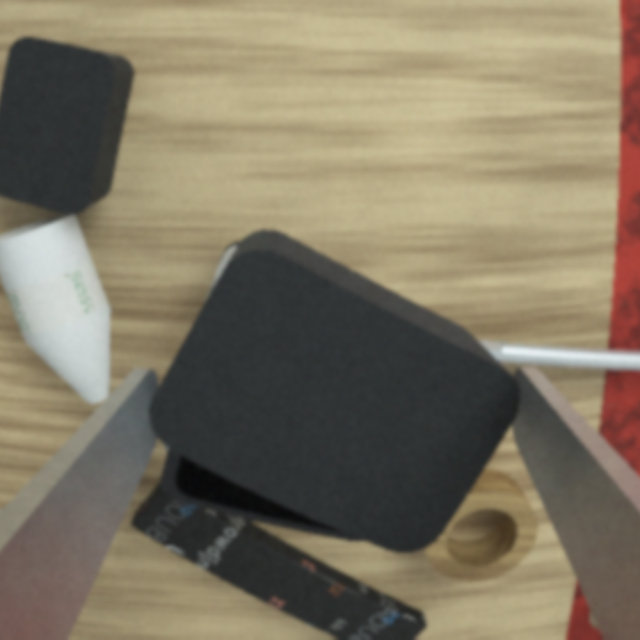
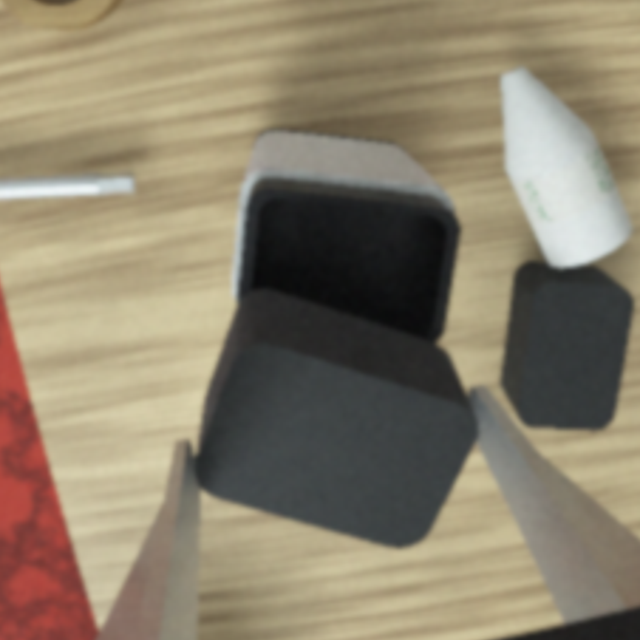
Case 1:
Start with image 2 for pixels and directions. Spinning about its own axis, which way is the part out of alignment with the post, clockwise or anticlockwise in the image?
It's out clockwise.
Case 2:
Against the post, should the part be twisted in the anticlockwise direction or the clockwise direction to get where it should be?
anticlockwise
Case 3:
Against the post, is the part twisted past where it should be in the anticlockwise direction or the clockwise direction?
clockwise
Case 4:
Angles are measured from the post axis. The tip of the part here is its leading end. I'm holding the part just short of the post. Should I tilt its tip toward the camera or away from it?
Away from the camera.
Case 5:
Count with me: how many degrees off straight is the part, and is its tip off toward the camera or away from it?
5 degrees, toward the camera.
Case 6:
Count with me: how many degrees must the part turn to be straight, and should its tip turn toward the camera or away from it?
5 degrees, away from the camera.
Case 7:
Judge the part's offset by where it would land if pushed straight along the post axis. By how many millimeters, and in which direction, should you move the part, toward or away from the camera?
20.9 mm toward the camera
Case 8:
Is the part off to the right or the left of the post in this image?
The left
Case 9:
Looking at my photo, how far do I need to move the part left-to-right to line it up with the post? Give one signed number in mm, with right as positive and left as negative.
+7.3 mm
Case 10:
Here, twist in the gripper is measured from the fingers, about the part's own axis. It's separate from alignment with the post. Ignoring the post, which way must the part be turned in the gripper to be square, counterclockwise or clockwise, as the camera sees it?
It must be turned counterclockwise in the gripper.
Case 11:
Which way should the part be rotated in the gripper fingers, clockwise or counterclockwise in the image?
Counterclockwise
